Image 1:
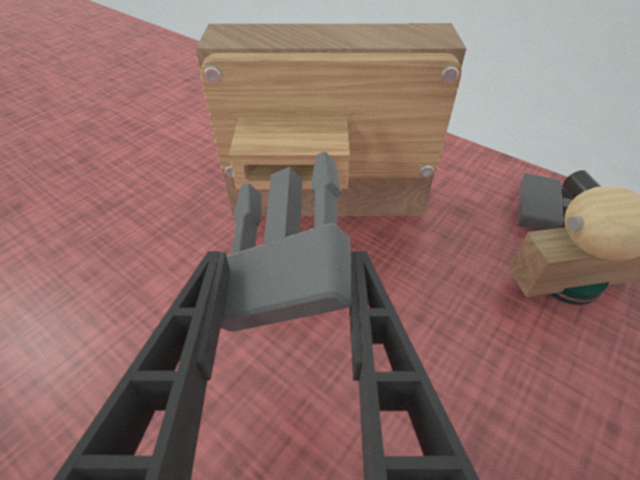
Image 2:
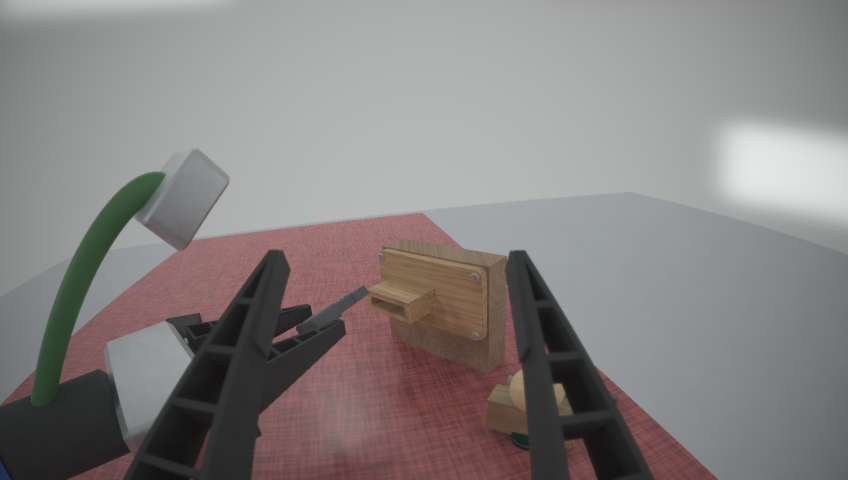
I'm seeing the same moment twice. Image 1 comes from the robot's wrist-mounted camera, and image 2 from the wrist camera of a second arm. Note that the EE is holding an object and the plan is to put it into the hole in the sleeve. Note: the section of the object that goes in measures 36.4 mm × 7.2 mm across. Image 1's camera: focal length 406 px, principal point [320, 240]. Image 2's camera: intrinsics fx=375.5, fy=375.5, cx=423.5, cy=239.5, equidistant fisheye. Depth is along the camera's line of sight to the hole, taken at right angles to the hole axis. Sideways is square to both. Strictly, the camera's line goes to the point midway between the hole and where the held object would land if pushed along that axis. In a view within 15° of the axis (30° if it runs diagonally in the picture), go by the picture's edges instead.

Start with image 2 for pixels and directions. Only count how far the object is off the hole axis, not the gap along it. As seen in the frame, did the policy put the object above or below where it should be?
Above
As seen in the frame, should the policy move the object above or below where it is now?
Below
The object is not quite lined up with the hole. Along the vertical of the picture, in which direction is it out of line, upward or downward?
Upward
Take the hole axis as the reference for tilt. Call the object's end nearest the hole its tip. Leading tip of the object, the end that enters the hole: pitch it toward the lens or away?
Away
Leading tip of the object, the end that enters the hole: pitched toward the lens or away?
Toward the lens
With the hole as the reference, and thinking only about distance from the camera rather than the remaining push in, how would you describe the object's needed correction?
Further from the camera
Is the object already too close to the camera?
Yes
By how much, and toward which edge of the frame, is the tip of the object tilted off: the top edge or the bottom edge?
9° toward the top edge
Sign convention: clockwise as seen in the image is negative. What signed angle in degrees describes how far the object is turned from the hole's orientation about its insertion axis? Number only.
31
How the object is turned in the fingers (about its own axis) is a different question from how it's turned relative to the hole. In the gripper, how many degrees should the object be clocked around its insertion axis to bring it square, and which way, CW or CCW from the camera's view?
31° CW
